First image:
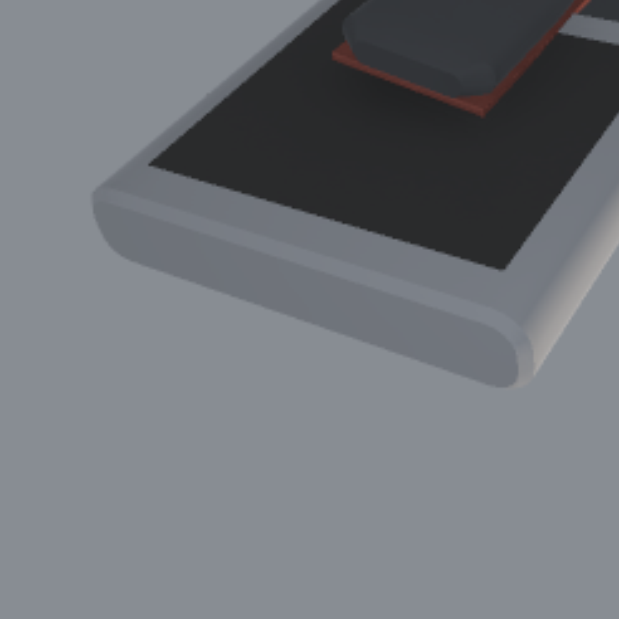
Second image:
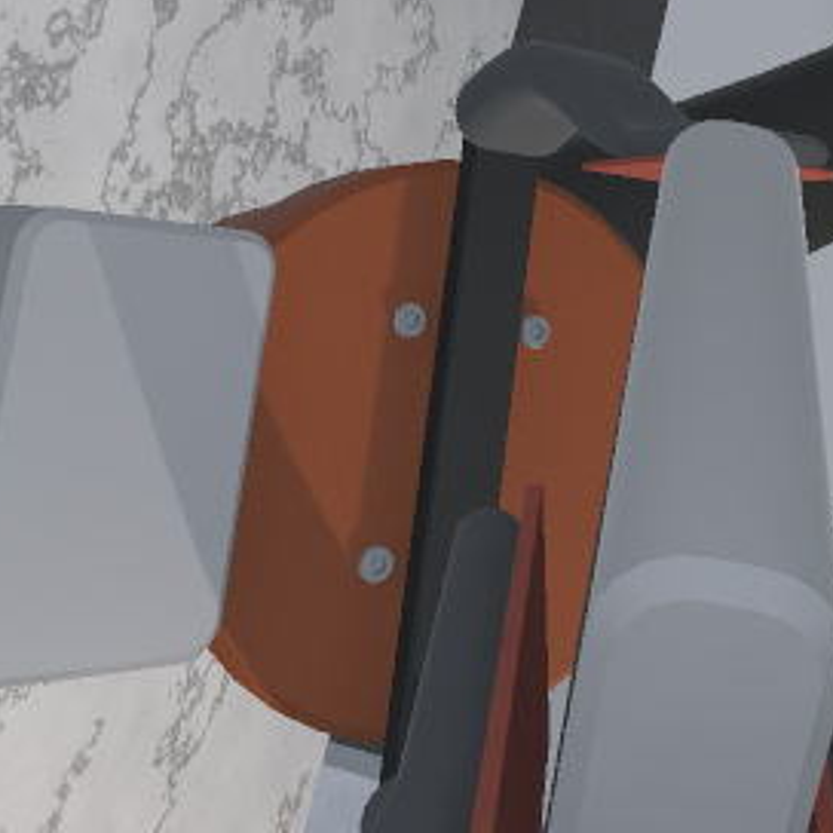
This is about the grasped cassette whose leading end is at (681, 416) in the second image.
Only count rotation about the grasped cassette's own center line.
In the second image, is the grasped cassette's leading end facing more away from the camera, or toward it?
away
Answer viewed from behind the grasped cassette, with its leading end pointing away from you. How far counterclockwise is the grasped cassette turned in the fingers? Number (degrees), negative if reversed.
-9
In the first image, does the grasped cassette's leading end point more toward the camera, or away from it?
toward
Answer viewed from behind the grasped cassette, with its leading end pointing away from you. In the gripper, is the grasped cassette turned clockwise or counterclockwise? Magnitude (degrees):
9° clockwise
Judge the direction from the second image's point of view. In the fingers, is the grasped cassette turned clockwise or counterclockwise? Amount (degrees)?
9° clockwise
